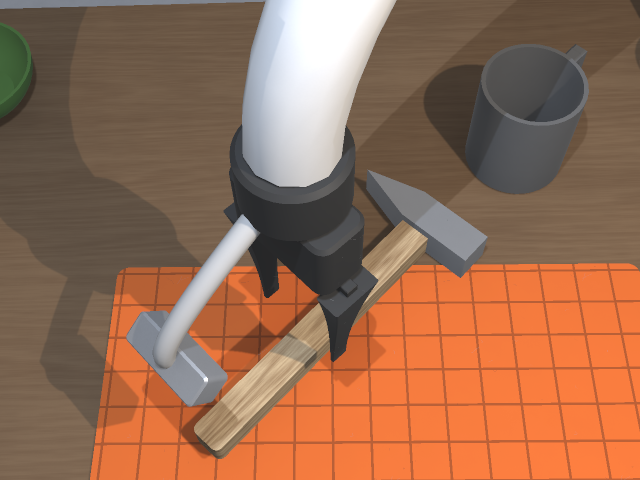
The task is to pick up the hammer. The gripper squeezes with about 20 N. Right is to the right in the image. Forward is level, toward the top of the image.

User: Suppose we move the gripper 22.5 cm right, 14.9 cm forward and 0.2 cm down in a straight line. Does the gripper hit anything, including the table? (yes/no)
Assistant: yes
